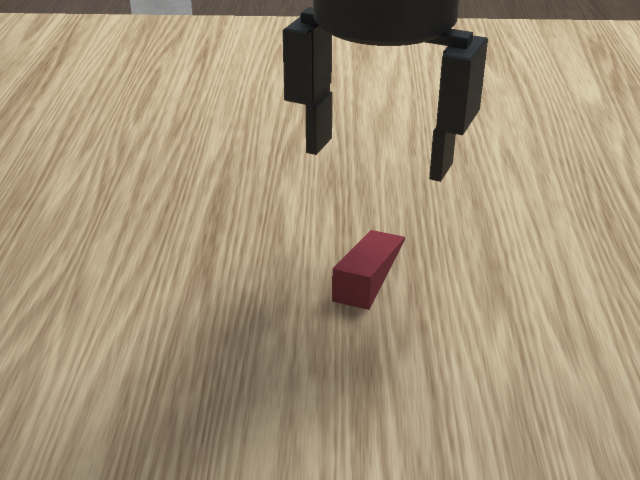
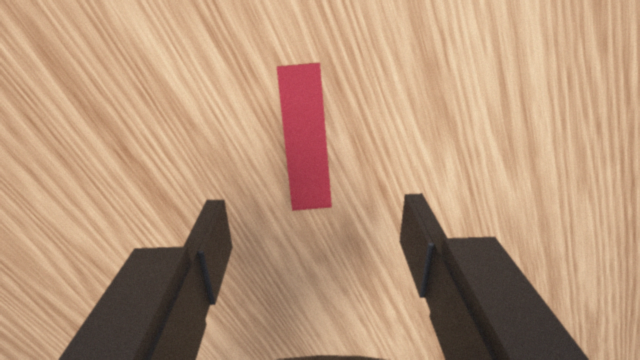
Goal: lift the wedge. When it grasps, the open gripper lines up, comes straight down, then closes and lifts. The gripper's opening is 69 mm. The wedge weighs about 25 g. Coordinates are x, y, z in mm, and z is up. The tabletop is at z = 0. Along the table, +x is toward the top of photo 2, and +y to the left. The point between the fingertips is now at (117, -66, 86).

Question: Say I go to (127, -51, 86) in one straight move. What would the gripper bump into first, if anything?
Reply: Nothing
